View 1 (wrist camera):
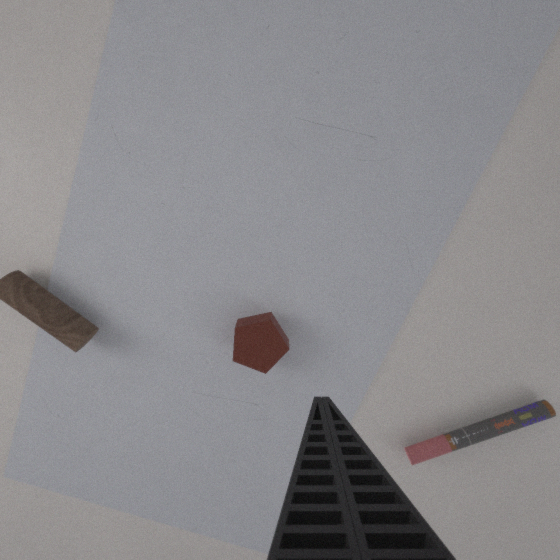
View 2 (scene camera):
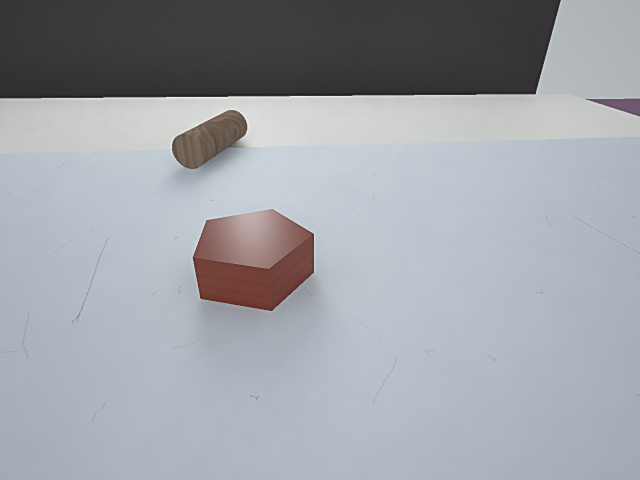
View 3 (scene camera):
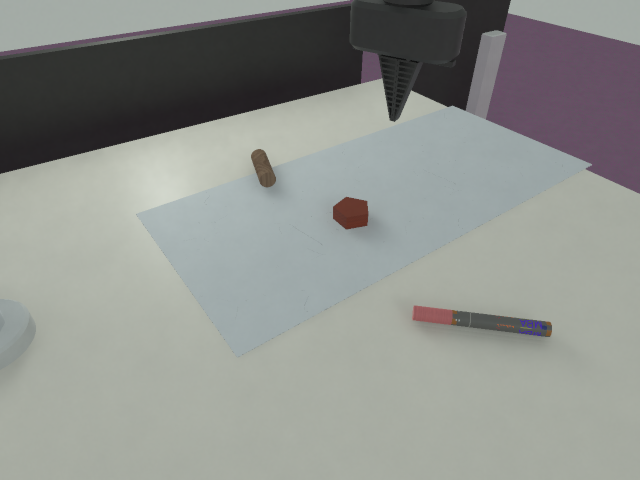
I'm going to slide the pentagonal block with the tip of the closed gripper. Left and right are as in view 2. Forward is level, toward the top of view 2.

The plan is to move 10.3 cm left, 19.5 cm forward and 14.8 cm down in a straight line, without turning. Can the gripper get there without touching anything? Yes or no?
No
